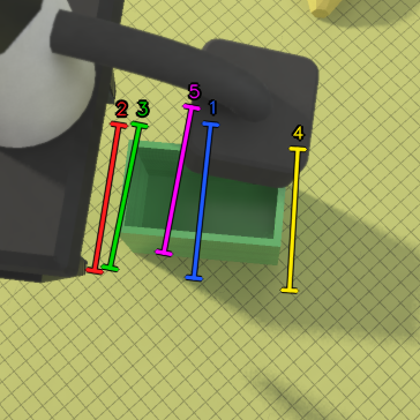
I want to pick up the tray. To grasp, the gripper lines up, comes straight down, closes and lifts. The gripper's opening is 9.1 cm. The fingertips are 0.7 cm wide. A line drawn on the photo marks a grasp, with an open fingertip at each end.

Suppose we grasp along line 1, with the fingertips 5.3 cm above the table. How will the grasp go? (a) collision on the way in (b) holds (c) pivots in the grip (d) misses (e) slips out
b
